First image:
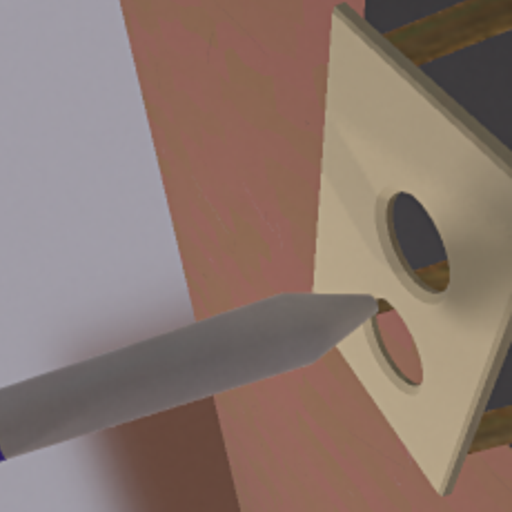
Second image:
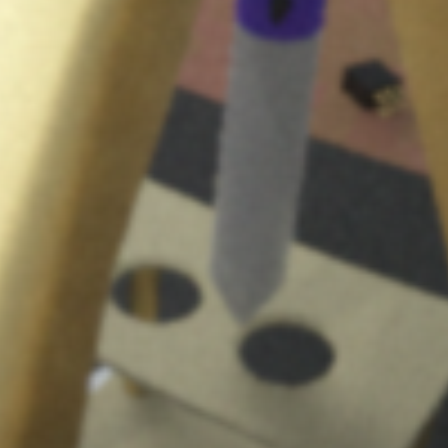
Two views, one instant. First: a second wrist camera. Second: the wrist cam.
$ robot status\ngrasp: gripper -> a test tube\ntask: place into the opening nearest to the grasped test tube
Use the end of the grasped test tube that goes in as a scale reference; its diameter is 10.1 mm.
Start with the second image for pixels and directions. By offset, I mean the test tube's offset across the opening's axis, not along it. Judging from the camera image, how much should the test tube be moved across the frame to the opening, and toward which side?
6.7 mm toward the right

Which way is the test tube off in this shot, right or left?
It's off to the left.
